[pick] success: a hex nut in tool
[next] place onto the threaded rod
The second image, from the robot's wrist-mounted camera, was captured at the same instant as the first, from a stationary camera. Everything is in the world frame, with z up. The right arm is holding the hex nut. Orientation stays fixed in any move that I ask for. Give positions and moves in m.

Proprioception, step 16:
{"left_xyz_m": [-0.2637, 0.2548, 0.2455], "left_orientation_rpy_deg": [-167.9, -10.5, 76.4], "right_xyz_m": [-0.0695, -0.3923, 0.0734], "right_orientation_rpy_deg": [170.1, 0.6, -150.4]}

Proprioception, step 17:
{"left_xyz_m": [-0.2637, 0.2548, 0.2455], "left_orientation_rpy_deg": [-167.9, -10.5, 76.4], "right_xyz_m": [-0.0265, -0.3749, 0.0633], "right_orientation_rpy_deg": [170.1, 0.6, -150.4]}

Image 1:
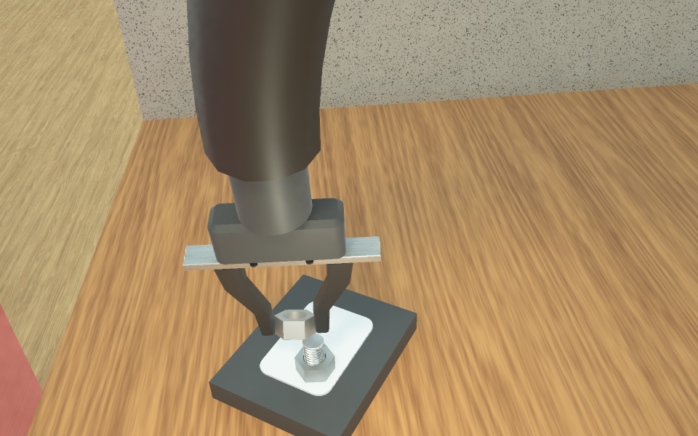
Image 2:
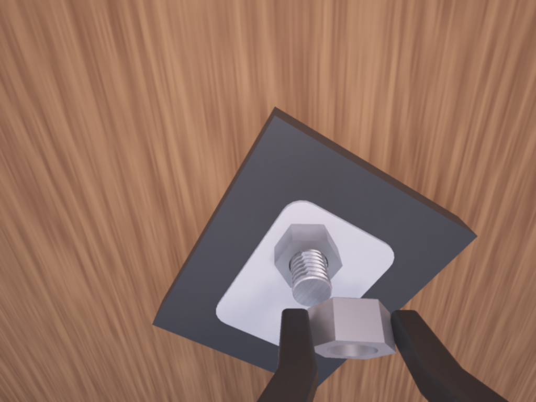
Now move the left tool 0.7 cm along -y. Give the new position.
[-0.2637, 0.2478, 0.2455]

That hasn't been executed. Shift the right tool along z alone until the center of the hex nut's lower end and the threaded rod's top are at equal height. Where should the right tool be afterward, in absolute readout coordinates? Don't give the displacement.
[-0.0265, -0.3749, 0.0547]

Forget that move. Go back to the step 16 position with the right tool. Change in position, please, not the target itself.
[-0.0430, -0.0174, 0.0101]
